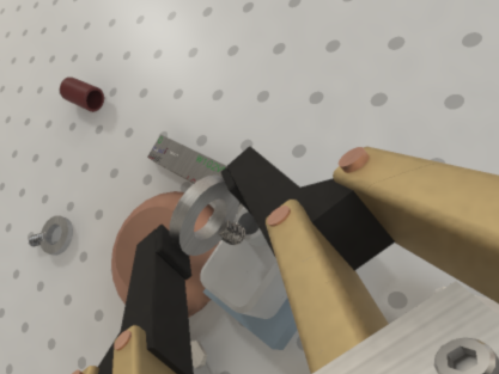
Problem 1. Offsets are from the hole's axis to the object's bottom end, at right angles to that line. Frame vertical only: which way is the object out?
Toward the bottom
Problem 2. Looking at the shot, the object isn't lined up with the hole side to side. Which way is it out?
Left
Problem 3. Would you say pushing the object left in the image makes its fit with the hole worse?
Yes
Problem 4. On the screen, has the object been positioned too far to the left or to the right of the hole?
It has been positioned too far to the left.
